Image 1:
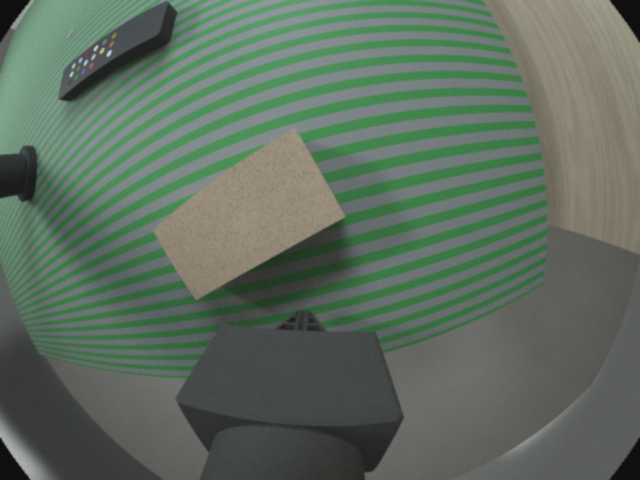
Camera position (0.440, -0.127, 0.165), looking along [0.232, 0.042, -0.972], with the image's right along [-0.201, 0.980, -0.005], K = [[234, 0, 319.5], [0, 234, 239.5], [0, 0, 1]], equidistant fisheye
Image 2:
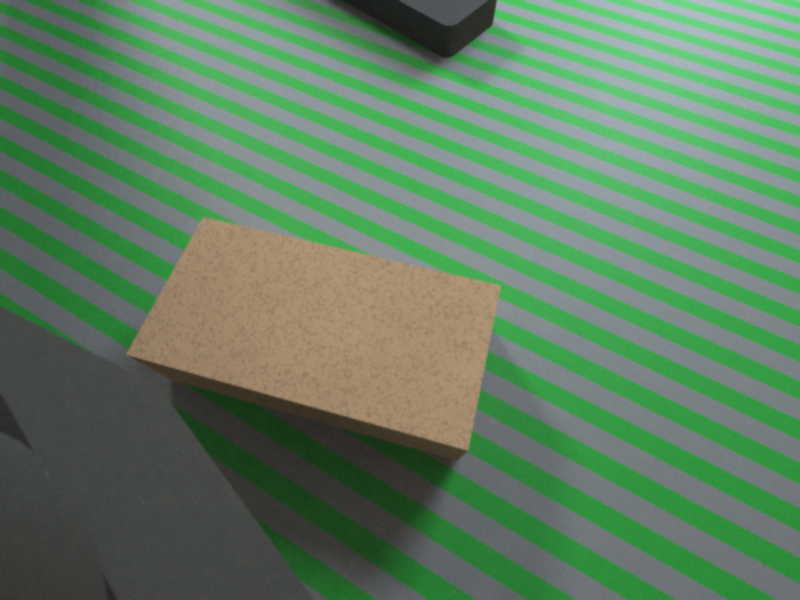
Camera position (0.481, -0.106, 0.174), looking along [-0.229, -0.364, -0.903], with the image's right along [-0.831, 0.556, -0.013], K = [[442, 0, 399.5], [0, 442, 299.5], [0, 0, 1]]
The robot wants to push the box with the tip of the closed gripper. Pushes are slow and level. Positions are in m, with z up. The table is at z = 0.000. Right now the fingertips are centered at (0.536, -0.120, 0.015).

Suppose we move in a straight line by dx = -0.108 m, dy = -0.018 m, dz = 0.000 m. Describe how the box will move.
It slides, and turns counterclockwise by about 35° (seen from above).

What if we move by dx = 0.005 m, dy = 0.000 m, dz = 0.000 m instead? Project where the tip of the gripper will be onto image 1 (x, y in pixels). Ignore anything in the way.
(302, 321)

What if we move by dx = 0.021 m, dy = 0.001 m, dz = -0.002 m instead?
(300, 336)

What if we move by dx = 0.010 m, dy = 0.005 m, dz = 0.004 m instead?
(308, 330)
